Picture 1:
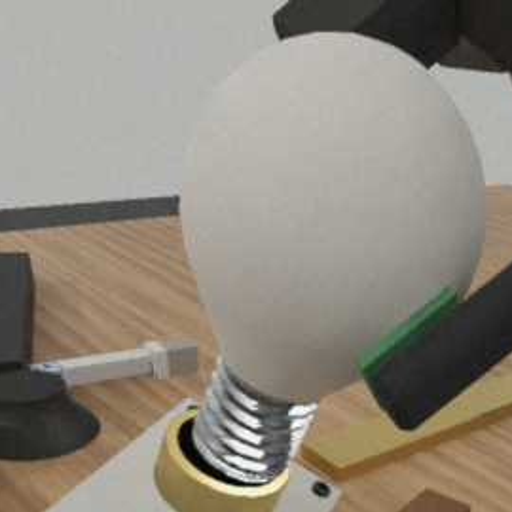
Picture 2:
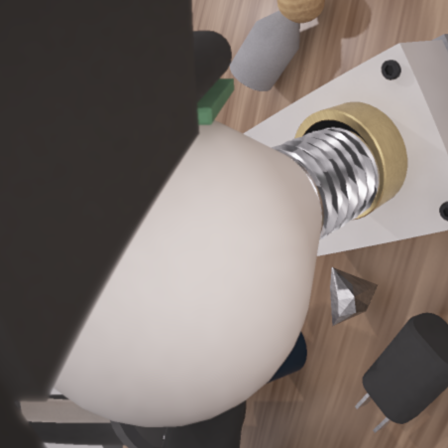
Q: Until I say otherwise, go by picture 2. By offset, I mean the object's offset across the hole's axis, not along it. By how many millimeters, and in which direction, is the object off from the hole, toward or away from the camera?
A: 1.9 mm toward the camera
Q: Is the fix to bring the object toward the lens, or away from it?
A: Away from the lens, 1.9 mm.
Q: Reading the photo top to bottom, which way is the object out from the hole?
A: Toward the bottom
